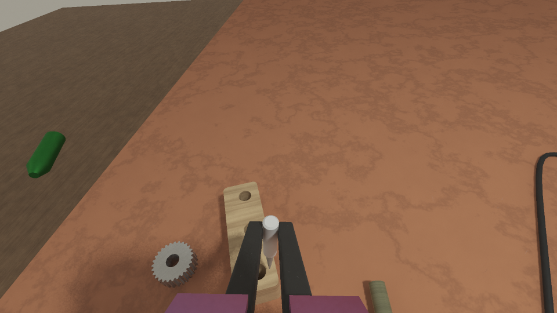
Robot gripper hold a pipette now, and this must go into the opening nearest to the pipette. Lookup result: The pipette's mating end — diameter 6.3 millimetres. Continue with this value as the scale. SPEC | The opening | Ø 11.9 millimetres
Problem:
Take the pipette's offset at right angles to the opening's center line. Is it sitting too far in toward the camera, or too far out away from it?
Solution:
Too far in toward the camera
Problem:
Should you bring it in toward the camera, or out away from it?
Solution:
Out away from it
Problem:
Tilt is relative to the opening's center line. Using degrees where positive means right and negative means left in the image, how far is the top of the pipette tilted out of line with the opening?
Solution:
5°
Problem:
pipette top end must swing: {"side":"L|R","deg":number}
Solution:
{"side":"L","deg":5}
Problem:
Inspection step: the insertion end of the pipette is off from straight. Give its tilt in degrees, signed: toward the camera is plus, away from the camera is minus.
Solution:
-4°
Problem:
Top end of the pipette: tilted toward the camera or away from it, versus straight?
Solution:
Toward
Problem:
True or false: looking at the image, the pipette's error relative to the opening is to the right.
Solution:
True
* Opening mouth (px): [258, 271]
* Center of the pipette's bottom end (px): [269, 267]
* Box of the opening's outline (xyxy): [250, 263, 266, 280]
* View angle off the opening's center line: 22 degrees
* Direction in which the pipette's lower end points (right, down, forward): [-0.03, 0.68, 0.73]
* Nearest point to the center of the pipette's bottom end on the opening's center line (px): [256, 267]
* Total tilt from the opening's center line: 6 degrees
